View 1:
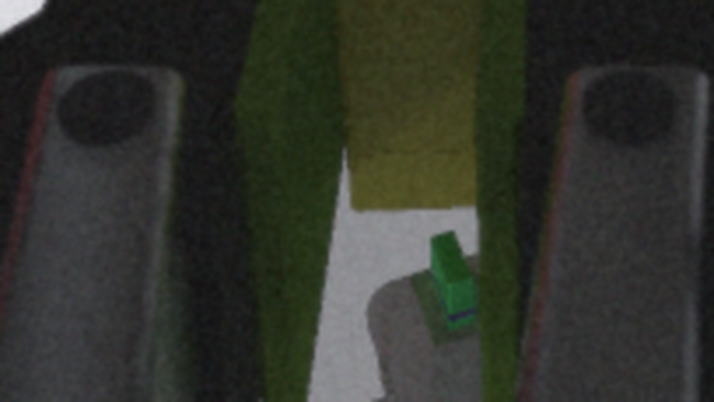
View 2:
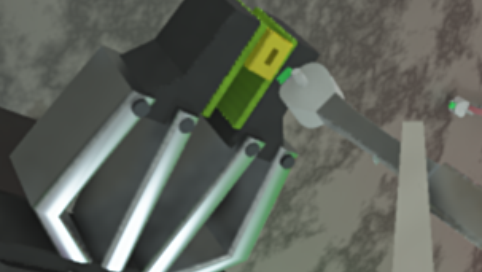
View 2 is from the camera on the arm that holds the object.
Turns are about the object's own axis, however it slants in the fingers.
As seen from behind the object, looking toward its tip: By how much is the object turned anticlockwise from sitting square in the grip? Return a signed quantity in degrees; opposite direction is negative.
25
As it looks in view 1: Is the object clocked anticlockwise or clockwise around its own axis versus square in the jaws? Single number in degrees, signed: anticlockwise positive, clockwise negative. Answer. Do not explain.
-25
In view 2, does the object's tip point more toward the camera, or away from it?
away
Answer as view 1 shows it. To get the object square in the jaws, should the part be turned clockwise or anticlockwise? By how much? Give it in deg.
25° anticlockwise
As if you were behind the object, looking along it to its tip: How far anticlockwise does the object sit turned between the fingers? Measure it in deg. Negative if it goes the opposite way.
25
